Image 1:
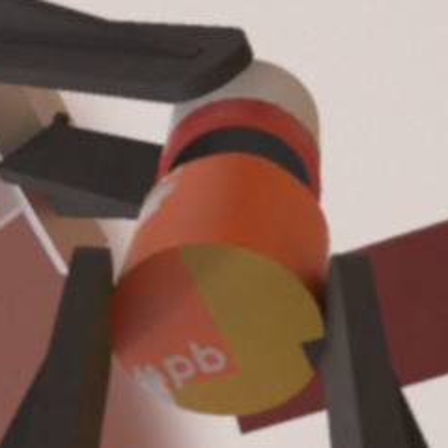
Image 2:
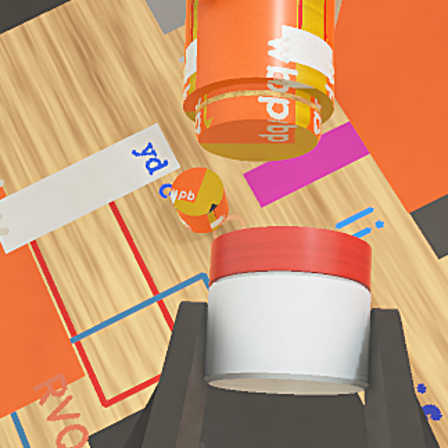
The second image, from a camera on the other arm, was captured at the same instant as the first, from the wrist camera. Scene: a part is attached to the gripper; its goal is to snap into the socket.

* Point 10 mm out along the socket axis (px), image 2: (292, 194)
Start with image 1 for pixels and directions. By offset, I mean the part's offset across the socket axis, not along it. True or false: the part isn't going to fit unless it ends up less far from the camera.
False
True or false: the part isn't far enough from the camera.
True
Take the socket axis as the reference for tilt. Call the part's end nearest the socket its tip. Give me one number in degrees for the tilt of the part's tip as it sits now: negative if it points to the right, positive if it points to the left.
-3°
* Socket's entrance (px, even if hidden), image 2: (290, 249)
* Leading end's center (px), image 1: (237, 218)
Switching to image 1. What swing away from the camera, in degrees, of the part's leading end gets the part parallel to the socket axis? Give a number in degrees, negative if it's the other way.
0
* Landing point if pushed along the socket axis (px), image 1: (243, 150)
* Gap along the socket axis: 21.2 mm
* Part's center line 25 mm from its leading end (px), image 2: (260, 12)
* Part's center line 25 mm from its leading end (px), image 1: (216, 320)
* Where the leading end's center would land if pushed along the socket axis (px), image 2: (252, 254)
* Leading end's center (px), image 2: (257, 142)
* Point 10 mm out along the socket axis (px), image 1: (235, 222)
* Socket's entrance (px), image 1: (238, 190)
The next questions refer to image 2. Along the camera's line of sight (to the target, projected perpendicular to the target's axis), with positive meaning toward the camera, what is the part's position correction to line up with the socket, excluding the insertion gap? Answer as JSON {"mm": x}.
{"mm": 3.8}
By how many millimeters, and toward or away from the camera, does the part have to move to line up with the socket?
3.8 mm toward the camera.
